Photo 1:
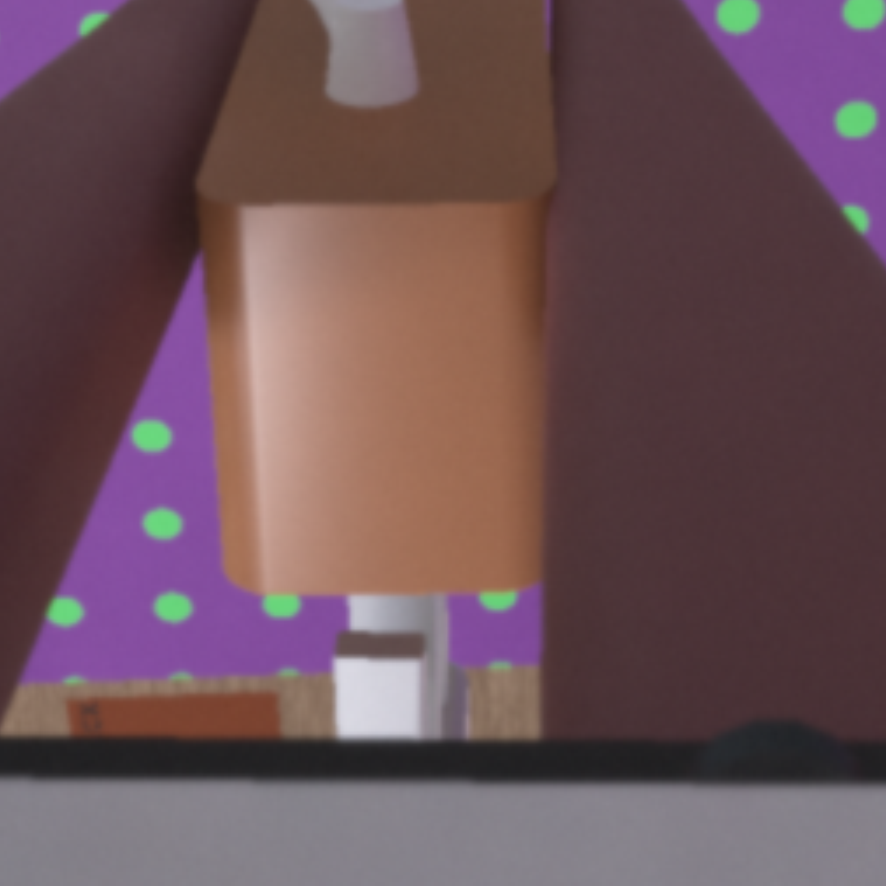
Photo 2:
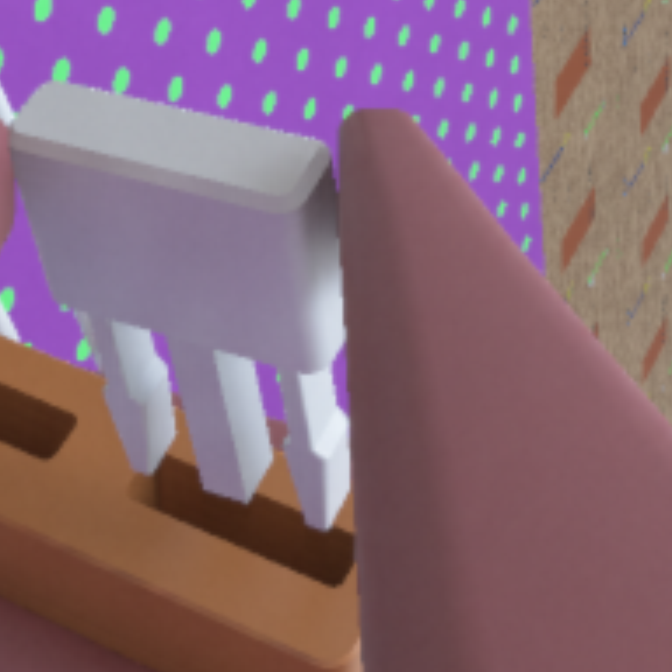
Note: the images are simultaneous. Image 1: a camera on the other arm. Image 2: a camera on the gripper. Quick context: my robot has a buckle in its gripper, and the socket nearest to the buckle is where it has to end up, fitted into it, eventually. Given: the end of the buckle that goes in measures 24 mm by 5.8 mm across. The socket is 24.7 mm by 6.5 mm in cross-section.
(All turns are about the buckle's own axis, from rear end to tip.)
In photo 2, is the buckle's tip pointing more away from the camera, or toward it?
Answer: away
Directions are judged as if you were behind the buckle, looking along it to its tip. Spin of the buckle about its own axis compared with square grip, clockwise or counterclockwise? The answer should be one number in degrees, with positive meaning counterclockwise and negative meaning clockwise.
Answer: -25
